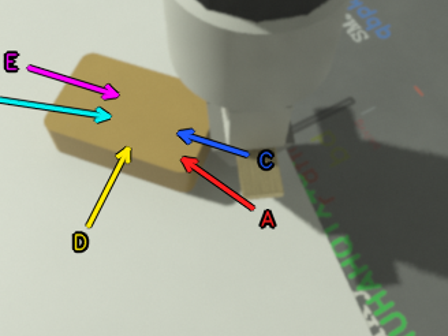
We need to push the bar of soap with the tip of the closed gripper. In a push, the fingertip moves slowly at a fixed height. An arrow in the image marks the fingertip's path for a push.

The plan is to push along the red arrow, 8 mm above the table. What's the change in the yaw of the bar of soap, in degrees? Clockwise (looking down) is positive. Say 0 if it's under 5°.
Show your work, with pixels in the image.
The push goes from (252, 208) to (183, 159).
In the image, it goes mostly left.
The center of mass is at (136, 121). Projected to the push's height, it's at (137, 125).
The push's line passes through the center of mass.
Pushing left, through the center of mass, slides it with almost no turn.
Answer: 0
